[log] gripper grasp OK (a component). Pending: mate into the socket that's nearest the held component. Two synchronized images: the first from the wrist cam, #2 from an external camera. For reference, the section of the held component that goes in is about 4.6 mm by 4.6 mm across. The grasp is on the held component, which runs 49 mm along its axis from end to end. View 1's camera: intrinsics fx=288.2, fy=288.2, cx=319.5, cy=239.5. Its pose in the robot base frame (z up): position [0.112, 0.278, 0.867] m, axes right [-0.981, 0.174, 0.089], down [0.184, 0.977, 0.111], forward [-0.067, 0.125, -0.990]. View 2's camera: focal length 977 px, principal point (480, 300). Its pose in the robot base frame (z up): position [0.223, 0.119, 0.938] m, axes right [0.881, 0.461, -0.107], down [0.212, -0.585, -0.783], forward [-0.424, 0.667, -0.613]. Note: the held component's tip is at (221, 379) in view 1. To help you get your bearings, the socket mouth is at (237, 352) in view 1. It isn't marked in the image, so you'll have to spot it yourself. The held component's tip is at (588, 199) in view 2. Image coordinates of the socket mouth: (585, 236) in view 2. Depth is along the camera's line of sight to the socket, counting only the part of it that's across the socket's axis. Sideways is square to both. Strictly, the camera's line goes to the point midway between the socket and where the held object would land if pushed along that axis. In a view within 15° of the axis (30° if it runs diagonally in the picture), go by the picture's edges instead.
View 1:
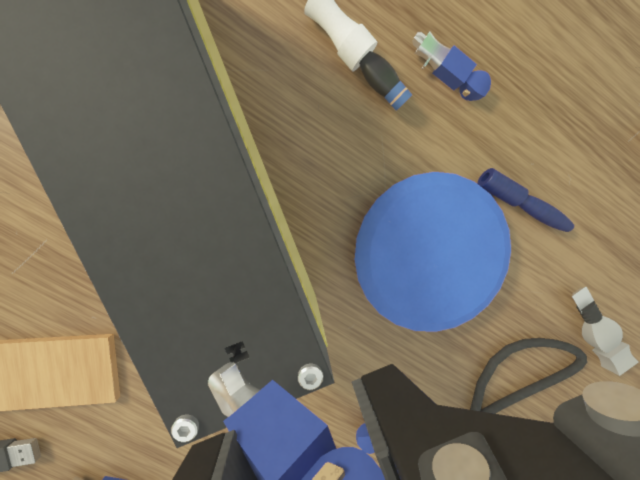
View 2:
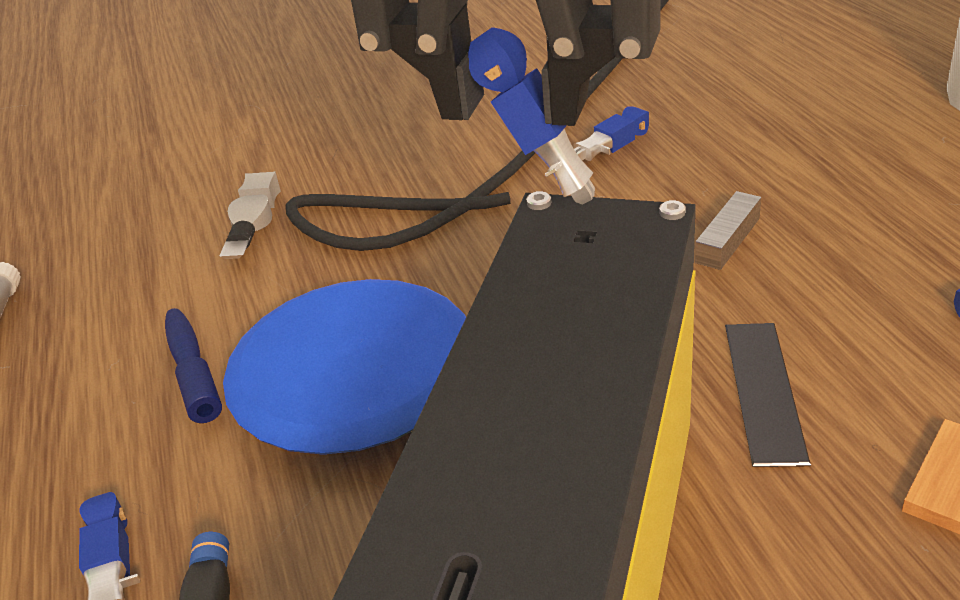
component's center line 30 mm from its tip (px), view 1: (294, 460)
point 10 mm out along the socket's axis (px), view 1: (229, 373)
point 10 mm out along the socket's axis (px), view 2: (583, 204)
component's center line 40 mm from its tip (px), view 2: (502, 67)
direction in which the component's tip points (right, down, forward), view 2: [0.56, 0.80, 0.23]
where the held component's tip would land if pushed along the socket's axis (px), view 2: (590, 237)
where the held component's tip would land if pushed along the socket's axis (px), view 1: (232, 354)
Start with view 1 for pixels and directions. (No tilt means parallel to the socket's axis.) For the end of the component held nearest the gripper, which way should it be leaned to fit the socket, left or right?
left
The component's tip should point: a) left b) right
b
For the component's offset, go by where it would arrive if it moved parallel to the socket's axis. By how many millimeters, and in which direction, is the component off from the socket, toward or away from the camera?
0.9 mm away from the camera
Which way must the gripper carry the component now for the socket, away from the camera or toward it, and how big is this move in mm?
Toward the camera, 0.9 mm.
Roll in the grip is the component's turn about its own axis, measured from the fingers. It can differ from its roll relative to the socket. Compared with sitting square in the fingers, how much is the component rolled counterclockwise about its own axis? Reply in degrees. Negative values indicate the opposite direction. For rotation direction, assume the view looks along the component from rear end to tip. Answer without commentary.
-3
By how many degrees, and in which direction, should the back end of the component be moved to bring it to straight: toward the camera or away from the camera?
17°, away from the camera
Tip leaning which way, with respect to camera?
Away from the camera.
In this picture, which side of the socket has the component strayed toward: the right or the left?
It has strayed toward the left.
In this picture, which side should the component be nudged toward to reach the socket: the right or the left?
It should be nudged toward the right.
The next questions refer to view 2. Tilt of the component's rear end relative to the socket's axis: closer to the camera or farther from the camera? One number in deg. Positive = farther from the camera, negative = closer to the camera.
19
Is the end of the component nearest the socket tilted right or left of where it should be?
right
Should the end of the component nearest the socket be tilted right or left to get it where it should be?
left
